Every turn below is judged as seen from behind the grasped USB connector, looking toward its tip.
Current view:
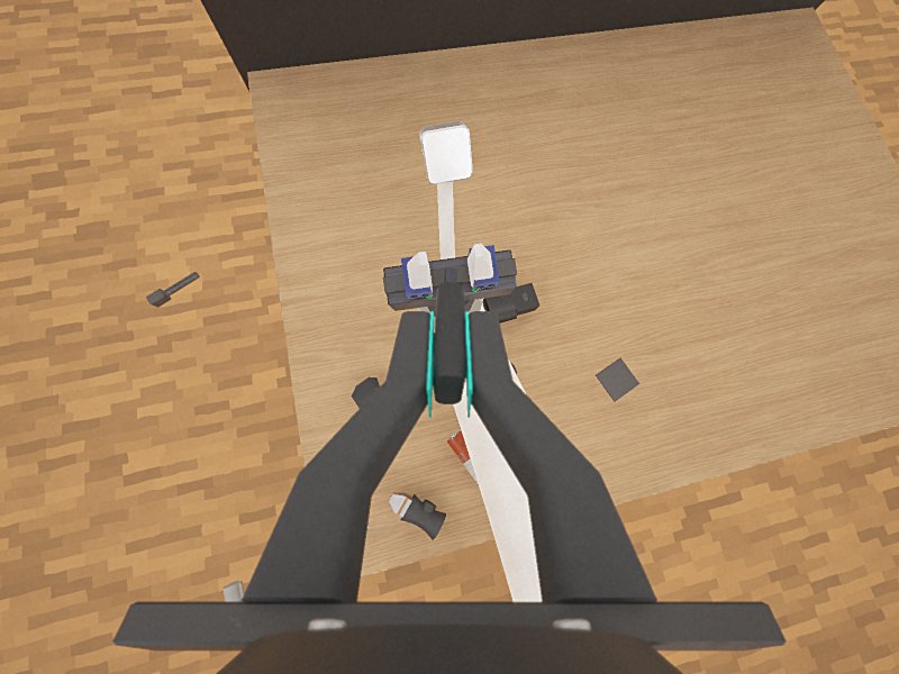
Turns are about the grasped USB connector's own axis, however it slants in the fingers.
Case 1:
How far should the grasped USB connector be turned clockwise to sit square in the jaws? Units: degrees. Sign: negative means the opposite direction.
-5

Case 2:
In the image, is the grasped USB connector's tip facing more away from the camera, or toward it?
away
